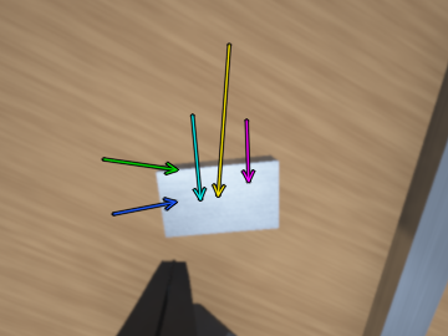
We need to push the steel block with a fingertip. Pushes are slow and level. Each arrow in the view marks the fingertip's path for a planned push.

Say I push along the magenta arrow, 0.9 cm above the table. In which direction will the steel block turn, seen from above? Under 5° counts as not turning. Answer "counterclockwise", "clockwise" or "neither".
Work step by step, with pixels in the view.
The push goes from (246, 120) to (248, 181).
In the view, it goes mostly down.
The center of mass is at (218, 195).
The push's line passes right of the center of mass.
Pushing down, right of the center of mass, turns it clockwise.
Answer: clockwise
